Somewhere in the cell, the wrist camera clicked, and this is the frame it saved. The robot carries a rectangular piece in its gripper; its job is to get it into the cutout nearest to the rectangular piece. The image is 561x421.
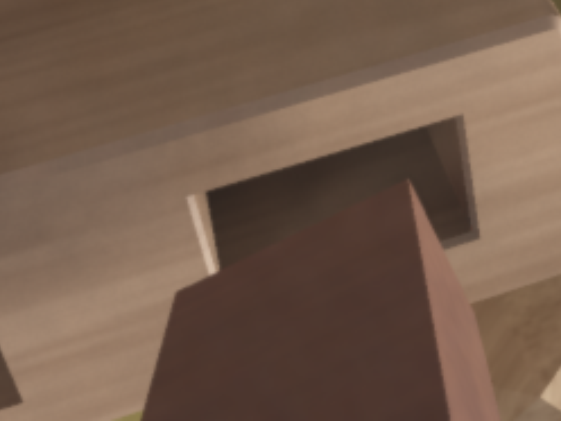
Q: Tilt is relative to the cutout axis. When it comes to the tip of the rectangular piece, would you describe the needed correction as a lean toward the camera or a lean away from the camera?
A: Toward
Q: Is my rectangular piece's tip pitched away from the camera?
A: Yes.
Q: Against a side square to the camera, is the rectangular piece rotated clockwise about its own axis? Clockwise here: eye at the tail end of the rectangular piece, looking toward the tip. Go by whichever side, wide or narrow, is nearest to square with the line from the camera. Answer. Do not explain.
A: no
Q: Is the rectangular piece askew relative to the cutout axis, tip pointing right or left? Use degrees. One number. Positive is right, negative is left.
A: 7
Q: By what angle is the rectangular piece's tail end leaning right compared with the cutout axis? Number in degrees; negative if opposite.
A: -7
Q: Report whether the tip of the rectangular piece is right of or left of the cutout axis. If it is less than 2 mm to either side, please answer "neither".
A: left
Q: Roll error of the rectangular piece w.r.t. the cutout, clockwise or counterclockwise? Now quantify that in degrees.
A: 14° counterclockwise
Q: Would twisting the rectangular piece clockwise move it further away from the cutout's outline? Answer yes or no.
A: No
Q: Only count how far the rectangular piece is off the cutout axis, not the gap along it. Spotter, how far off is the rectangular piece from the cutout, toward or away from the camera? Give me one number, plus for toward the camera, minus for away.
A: +1.4 mm
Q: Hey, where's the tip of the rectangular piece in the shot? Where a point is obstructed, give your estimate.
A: (324, 302)
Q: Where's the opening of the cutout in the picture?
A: (340, 218)
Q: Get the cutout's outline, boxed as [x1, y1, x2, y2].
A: [194, 120, 474, 314]
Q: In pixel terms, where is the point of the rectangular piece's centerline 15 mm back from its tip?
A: (324, 360)
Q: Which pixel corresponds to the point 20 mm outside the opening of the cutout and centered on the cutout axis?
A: (375, 329)
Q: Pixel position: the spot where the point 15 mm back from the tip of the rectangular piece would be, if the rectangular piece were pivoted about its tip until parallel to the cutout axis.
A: (350, 397)
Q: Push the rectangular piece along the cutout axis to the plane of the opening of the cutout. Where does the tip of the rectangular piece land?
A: (303, 225)
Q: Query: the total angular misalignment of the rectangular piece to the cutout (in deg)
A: 27
